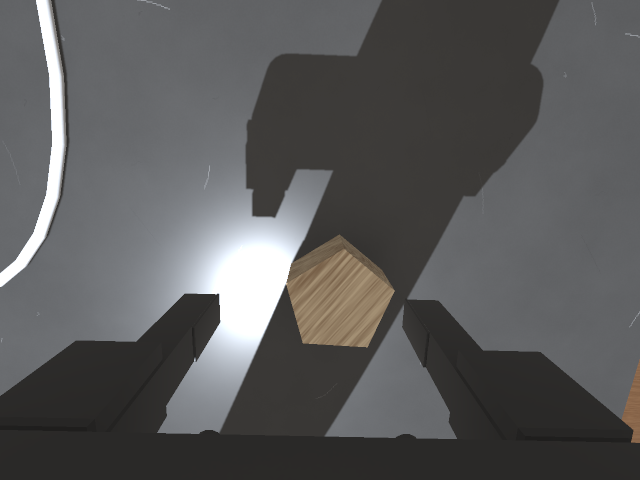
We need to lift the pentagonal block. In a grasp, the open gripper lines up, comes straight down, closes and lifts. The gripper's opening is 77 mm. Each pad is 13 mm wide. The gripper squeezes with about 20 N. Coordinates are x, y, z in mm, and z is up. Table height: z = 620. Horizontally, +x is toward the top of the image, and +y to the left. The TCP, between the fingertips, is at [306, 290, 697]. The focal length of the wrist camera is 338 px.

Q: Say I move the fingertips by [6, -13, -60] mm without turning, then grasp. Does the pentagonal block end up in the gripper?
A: No

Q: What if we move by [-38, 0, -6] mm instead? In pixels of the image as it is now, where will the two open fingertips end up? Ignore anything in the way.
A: [228, 379] and [395, 383]

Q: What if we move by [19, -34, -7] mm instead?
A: [301, 258] and [479, 263]
